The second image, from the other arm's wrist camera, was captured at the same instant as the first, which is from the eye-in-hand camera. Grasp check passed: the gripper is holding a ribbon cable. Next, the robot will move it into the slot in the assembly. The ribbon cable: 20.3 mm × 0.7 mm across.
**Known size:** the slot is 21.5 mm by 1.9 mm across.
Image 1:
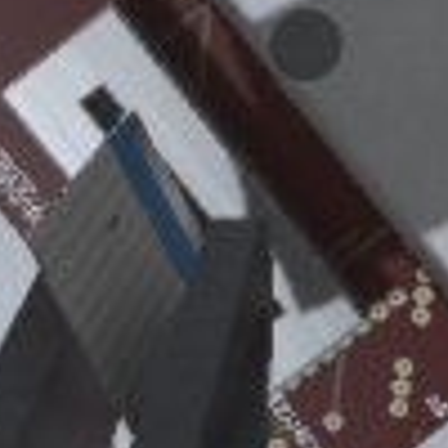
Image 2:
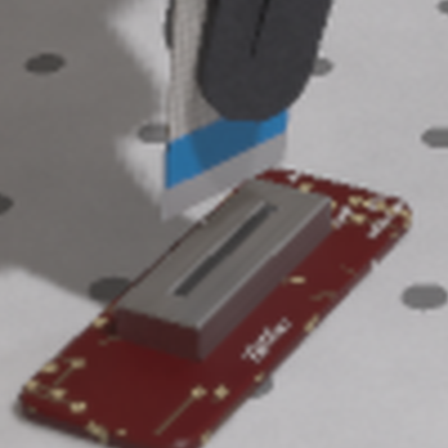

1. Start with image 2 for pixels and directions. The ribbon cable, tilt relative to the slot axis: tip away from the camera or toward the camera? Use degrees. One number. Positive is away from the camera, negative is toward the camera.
0
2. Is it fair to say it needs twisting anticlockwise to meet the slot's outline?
Yes
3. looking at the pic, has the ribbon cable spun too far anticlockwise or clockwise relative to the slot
clockwise
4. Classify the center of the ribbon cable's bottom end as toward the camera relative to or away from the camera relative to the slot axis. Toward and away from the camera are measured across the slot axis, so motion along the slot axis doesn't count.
Away
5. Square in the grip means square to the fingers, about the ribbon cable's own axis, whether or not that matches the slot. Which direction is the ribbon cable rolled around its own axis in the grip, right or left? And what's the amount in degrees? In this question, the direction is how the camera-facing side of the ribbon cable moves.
Right, 26 degrees
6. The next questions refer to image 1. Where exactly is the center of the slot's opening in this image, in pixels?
(183, 207)
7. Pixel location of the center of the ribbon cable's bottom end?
(196, 233)
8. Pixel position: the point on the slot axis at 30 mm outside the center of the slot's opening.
(124, 277)
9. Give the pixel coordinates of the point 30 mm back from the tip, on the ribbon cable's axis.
(122, 364)
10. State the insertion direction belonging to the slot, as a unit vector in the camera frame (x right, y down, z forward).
[-0.03, -0.08, 1.00]
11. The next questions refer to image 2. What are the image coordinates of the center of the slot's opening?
(225, 247)
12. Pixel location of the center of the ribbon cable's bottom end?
(224, 188)
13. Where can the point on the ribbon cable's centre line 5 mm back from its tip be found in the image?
(226, 151)
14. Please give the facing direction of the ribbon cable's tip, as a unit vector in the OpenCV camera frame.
[-0.10, 0.83, 0.55]
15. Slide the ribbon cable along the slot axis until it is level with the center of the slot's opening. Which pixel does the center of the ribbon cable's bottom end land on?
(227, 238)
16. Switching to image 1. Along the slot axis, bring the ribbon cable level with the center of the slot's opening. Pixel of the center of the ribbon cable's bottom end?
(206, 219)
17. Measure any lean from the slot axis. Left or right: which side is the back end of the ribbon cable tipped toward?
Left
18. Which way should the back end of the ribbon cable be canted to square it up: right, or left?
It should be canted right.
